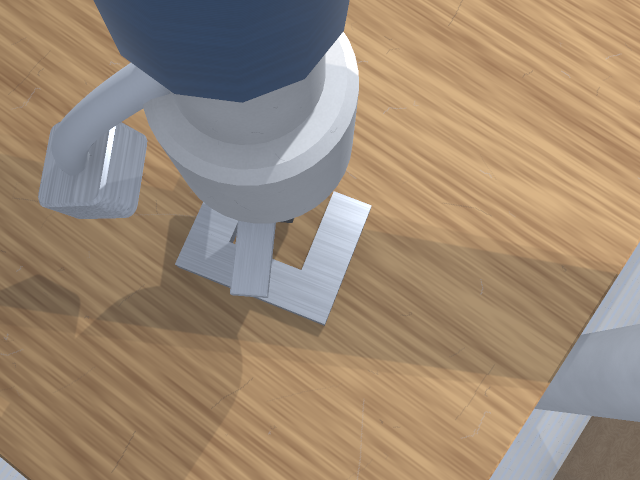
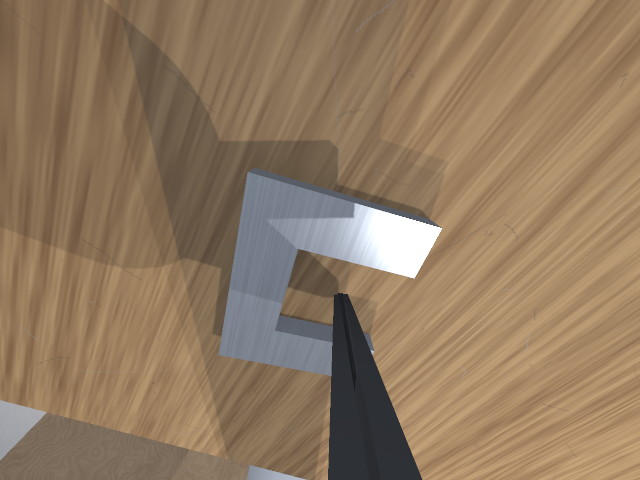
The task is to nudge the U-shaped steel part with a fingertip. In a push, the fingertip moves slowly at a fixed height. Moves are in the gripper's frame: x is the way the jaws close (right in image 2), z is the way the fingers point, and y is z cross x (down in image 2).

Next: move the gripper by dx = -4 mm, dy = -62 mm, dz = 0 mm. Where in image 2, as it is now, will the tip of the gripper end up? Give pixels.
(334, 163)

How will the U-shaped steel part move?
It slides, and turns counterclockwise by about 20° (seen from above).

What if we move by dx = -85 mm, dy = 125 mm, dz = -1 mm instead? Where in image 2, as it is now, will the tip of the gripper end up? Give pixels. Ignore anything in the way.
(212, 447)

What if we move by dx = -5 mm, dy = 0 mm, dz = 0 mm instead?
(328, 301)
